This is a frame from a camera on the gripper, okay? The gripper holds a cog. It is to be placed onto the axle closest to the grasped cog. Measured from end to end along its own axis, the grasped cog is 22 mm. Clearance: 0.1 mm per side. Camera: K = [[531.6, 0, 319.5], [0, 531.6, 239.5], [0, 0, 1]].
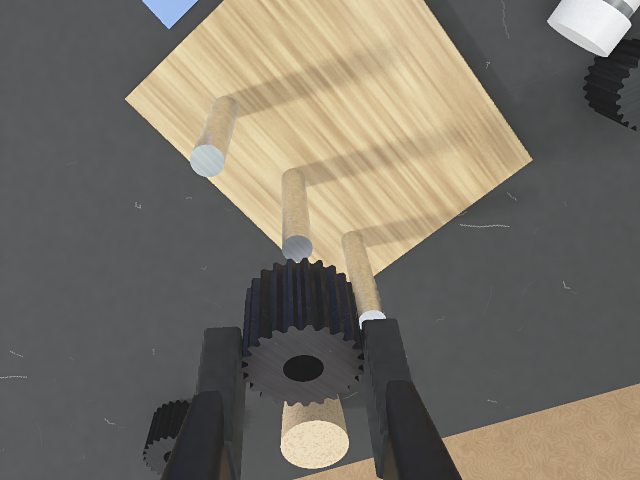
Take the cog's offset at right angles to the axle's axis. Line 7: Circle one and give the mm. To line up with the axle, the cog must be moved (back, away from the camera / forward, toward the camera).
Forward, toward the camera, 3.5 mm
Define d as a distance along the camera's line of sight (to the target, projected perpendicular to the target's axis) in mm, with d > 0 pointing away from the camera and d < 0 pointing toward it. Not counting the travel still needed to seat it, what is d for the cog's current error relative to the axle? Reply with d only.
3.5
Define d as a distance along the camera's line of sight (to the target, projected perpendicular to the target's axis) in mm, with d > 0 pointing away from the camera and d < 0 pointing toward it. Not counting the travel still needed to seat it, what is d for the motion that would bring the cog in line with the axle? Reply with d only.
-3.5
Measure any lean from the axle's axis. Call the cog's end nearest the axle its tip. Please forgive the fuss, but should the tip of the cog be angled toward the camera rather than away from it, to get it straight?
No
